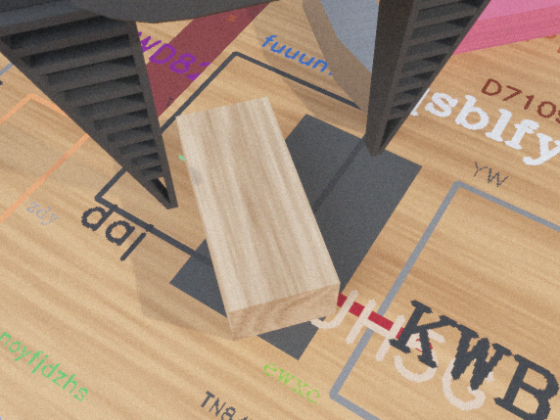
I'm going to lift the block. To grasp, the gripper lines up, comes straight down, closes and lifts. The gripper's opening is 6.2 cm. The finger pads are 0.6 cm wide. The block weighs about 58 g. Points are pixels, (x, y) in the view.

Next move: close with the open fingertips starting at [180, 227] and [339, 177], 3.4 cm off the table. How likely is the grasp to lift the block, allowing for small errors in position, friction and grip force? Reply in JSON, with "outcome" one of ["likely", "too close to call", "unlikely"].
{"outcome": "unlikely"}
